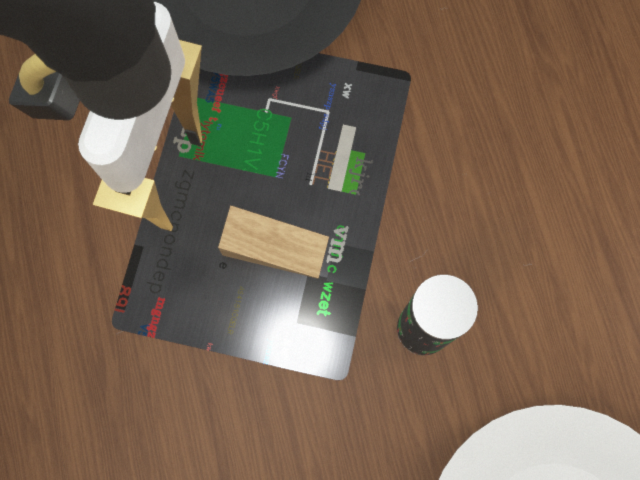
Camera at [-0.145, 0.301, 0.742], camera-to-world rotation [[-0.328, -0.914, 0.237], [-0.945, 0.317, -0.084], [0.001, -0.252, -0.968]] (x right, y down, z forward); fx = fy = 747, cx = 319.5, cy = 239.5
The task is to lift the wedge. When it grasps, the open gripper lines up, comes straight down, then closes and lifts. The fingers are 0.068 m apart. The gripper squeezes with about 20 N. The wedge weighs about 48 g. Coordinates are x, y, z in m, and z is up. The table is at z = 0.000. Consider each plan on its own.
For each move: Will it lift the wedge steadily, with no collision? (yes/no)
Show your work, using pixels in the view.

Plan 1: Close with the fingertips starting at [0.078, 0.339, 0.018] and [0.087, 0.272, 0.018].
Open fingertips: [210, 230] and [271, 201]
Their height above the table: 0.018 m
Way in: clear.
The fingers overlap it by 0.015 m from their tips.
They meet a corner or a slope.
That's too steep for friction to hold.
Answer: no

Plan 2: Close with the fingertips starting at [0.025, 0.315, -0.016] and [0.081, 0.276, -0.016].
Open fingertips: [252, 278] and [271, 217]
Their height above the table: -0.016 m
Way in: a finger hits the table at [267, 211].
Answer: no

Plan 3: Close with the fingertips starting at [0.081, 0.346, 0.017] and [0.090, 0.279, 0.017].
Open fingertips: [203, 230] and [263, 201]
Their height above the table: 0.017 m
Way in: clear.
The fingers overlap it by 0.016 m from their tips.
They meet a corner or a slope.
That's too steep for friction to hold.
Answer: no

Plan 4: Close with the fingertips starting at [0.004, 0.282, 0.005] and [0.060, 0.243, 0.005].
Open fingertips: [288, 283] and [306, 220]
Their height above the table: 0.005 m
Way in: clear.
The fingers overlap it by 0.008 m from their tips.
Width at the pads: 0.044 m
Once gripped, the pads press on it head-on.
Weight: about 48 g
Center of mass: [261, 240], 0.038 m horizontally from the middle of where it's gripped
The pads can hold that.
Answer: yes

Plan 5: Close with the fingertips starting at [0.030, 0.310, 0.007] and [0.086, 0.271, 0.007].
Open fingertips: [254, 267] and [273, 205]
Their height above the table: 0.007 m
Way in: clear.
The fingers overlap it by 0.016 m from their tips.
Width at the pads: 0.044 m
Once gripped, the pads press on it head-on.
Weight: about 48 g
Center of mass: [261, 240], 0.000 m horizontally from the middle of where it's gripped
The pads can hold that.
Answer: yes

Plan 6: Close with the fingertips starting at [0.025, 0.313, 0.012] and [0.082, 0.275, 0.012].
Open fingertips: [252, 272] and [270, 209]
Their height above the table: 0.012 m
Way in: clear.
The fingers overlap it by 0.011 m from their tips.
Width at the pads: 0.043 m
Once gripped, the pads press on it head-on.
Weight: about 48 g
Center of mass: [261, 240], 0.000 m horizontally from the middle of where it's gripped
The pads can hold that.
Answer: yes
